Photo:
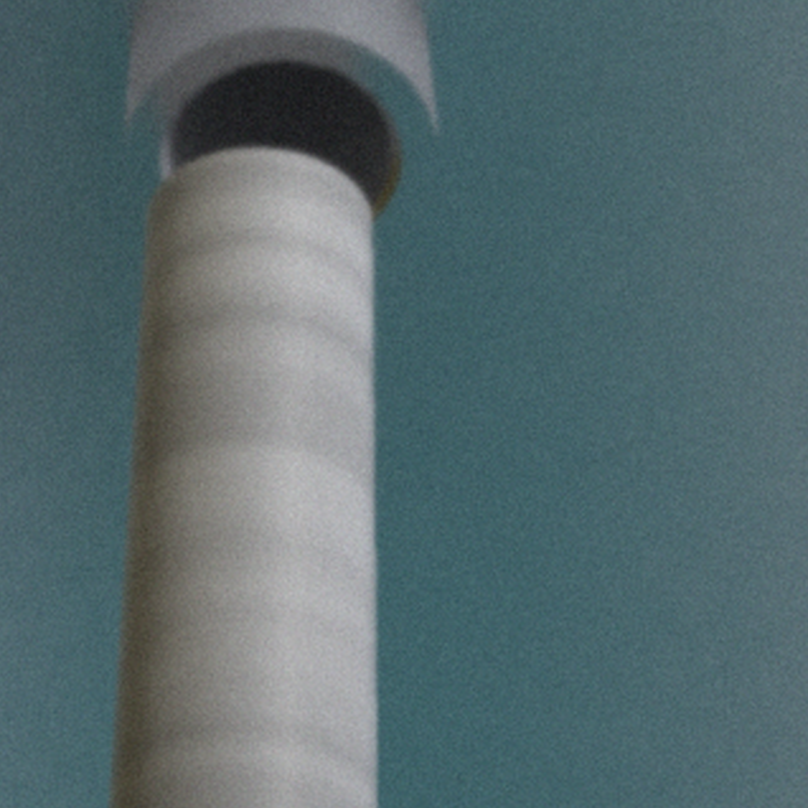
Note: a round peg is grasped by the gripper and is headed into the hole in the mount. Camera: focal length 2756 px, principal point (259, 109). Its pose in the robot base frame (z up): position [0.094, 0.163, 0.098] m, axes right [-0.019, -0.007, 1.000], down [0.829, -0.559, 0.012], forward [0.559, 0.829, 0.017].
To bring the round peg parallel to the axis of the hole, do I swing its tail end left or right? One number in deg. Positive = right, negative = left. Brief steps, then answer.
Tip at (259, 223)
20 mm back along its center line: (246, 689)
If it were straight, that would be at (263, 597)
The difference has a component of 19.5 px left
At about 31.01 px/mm, that's 19.5 / 31.01 = 0.6 mm
Its tail end leans asin(0.6 / 20) = 2° that way, so its tip points right
Answer: 2
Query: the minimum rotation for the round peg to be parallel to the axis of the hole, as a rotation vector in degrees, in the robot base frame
[-1, 0, -14]
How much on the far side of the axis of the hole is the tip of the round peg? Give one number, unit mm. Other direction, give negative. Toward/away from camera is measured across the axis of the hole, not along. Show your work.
Tip at (259, 223), hole at (281, 160)
Gap along the axis ≈ 4.6 mm
Pushed straight in, it lands at (258, 154)
Its miss has a component of 6.8 px to the near side
Scale that way ≈ 20.95 px/mm
Offset = 6.8 / 20.95 = 0.3 mm
Answer: -0.3
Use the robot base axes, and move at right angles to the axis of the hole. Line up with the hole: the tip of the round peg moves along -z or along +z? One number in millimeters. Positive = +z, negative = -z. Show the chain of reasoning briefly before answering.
Move right ≈ 0.9 mm, along [-0.04, 0.00, 1.00]
Move to the far side ≈ 0.3 mm, along [1.00, 0.00, 0.04]
z: 0.9 × 1.0 + 0.3 × 0.04 = 0.9 mm
Answer: 0.9
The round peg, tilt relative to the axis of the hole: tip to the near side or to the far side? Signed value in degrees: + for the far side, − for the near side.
-13
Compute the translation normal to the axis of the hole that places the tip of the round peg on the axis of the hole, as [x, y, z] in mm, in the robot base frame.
[0.3, 0.0, 0.9]
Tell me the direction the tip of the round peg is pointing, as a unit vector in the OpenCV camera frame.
[0.02, -0.74, 0.68]
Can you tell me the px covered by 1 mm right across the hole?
25.6
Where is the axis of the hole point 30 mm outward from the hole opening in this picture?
(294, 732)
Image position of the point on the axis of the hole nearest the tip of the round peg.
(282, 229)
